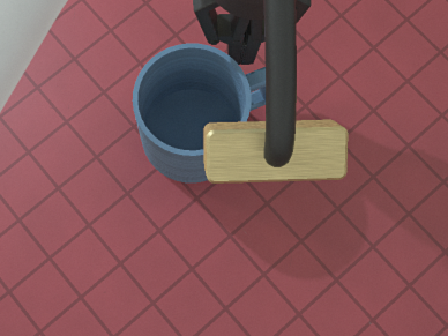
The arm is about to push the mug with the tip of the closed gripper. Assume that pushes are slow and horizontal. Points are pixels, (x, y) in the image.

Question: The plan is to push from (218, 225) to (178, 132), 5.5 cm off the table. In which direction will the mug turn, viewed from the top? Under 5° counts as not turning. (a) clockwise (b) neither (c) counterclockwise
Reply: a
